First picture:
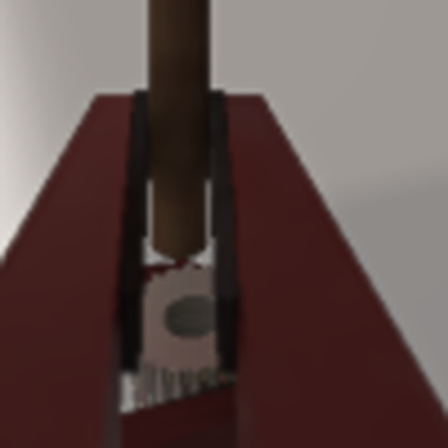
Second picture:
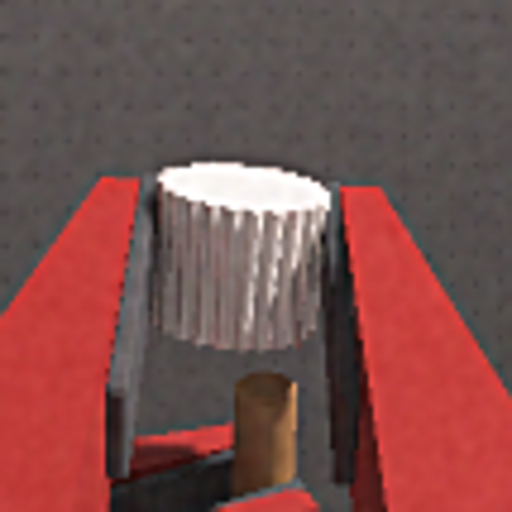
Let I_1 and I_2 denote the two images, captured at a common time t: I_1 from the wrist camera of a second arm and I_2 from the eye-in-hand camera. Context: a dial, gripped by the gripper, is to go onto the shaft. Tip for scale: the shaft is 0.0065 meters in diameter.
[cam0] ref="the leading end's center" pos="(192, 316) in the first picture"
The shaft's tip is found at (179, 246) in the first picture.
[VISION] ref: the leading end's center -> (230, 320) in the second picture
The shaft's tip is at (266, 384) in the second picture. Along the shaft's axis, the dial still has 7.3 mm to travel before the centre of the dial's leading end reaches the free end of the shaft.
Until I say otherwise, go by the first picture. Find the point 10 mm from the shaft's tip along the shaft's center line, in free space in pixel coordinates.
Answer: (179, 315)
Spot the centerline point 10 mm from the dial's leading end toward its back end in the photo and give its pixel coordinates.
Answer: (201, 374)
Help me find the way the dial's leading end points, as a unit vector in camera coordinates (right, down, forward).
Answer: [-0.11, -0.83, -0.55]
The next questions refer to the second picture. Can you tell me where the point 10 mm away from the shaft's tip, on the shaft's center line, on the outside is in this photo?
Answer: (269, 297)
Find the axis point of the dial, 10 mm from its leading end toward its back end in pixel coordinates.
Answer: (240, 225)
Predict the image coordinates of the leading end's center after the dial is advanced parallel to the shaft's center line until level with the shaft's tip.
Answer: (228, 383)
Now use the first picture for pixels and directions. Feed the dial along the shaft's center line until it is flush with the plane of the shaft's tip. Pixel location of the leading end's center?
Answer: (192, 265)
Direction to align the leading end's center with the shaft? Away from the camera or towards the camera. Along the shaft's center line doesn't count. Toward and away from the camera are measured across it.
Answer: Away
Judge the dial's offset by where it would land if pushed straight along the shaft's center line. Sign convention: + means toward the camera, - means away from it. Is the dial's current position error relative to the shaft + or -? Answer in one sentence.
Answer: The error is +.
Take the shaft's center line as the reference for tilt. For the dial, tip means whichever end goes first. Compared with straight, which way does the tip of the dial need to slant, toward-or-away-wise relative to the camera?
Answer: Away from the camera
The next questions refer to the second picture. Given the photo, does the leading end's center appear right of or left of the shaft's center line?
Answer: Left
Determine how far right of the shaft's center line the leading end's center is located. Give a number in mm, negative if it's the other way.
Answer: -4
